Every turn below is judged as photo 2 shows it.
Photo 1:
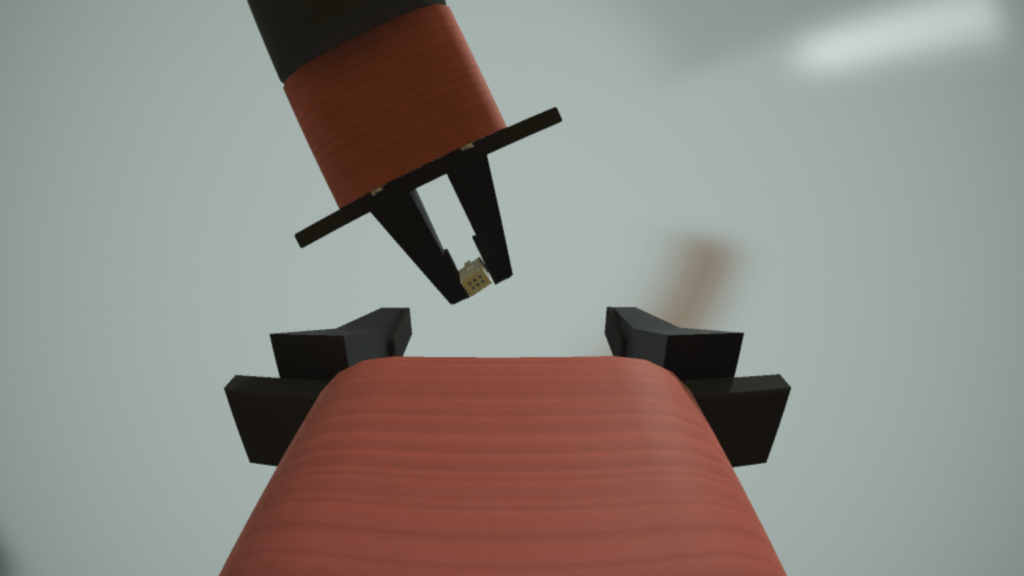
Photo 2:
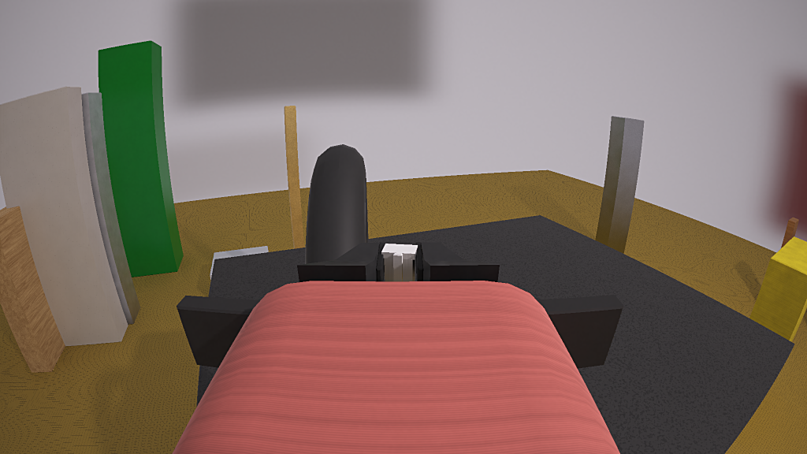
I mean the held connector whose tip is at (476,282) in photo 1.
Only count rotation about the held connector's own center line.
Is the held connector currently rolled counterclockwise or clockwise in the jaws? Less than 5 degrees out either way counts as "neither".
clockwise
